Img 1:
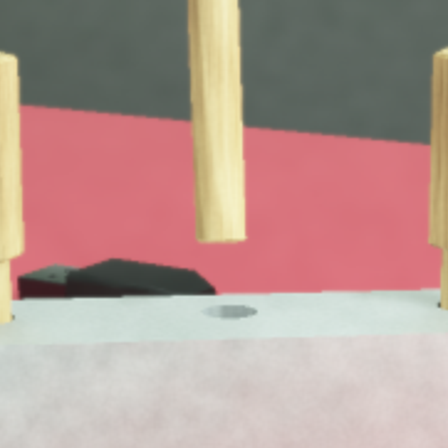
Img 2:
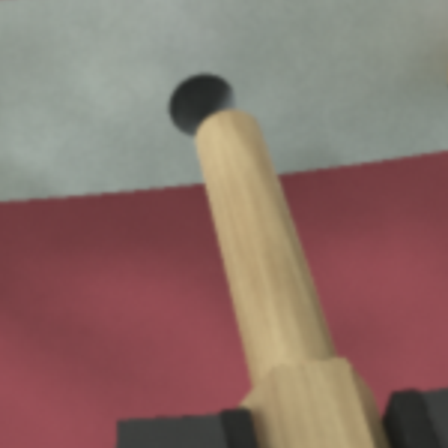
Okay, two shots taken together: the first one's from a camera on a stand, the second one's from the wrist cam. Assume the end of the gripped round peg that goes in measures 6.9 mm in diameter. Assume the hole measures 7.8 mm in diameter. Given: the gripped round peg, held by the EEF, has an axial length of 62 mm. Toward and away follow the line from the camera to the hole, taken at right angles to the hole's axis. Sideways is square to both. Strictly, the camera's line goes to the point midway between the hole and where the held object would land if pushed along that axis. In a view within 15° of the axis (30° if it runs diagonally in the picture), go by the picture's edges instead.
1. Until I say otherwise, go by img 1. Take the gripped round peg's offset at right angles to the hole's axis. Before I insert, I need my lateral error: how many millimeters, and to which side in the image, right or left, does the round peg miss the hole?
1 mm, left
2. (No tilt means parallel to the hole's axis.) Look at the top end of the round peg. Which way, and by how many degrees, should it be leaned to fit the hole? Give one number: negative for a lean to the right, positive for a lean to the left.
-2°
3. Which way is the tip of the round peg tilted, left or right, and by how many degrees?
Right, 2 degrees
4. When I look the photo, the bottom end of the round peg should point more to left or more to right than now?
left
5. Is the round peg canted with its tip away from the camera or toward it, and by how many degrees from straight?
Tip toward the camera, 11°
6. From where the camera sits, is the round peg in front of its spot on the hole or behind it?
in front
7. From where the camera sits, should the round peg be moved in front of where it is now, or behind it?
behind
